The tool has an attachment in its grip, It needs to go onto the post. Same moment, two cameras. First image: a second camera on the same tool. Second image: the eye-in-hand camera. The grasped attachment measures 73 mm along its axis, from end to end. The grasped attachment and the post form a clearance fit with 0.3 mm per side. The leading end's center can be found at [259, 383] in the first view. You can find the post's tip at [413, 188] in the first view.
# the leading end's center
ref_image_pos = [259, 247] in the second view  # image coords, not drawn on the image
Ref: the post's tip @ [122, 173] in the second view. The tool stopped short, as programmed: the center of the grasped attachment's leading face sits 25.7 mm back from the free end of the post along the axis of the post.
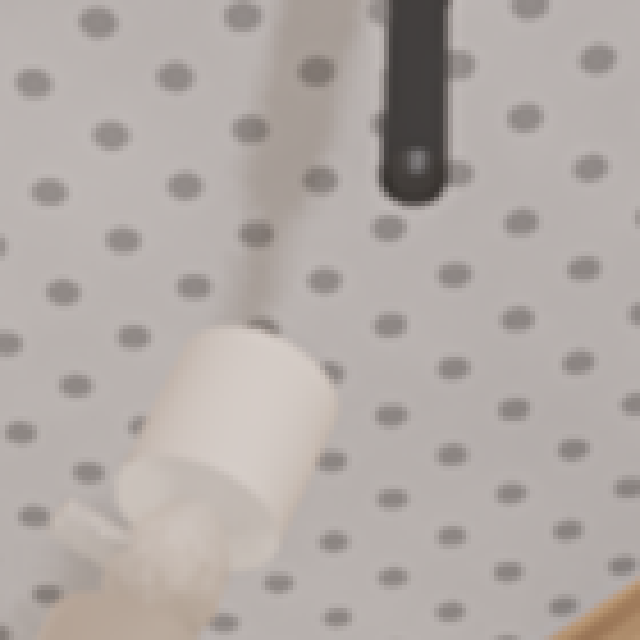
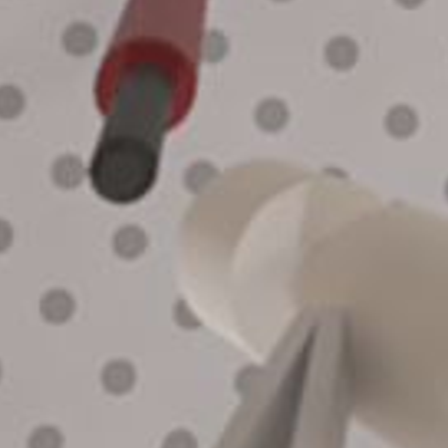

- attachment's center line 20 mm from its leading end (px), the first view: [170, 569]
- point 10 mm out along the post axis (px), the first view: [411, 258]
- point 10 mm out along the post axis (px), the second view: [115, 201]
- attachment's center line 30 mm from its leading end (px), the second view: [406, 318]
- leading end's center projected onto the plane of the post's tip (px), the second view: [256, 169]
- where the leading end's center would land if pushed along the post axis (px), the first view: [278, 194]
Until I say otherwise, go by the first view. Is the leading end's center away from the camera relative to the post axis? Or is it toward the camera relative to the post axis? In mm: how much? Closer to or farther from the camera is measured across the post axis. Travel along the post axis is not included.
away, 1.7 mm
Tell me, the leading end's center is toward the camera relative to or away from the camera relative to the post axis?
away
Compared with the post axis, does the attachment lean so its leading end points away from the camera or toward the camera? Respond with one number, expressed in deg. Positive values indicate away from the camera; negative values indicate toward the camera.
-8
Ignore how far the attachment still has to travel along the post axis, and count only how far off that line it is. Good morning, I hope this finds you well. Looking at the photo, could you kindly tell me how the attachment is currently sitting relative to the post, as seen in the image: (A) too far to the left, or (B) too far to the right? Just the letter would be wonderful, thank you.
A
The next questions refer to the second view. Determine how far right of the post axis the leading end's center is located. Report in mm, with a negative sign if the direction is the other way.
12.2
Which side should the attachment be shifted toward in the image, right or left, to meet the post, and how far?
Left, 12.2 mm
